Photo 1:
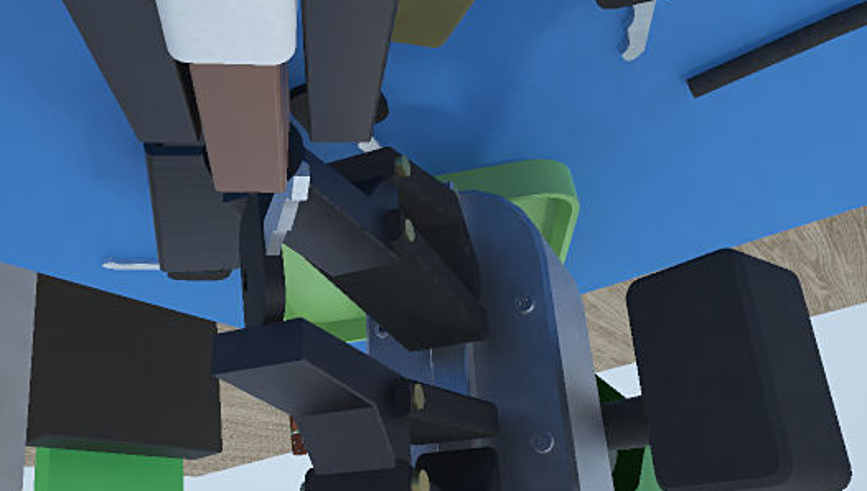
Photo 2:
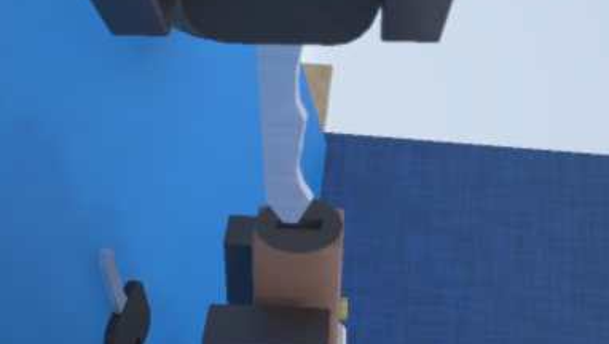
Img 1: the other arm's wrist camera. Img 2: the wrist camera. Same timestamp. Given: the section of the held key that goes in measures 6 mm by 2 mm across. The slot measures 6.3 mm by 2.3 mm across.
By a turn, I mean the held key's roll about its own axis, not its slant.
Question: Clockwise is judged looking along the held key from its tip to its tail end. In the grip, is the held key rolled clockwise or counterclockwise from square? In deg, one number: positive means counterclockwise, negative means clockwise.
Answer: 7.1
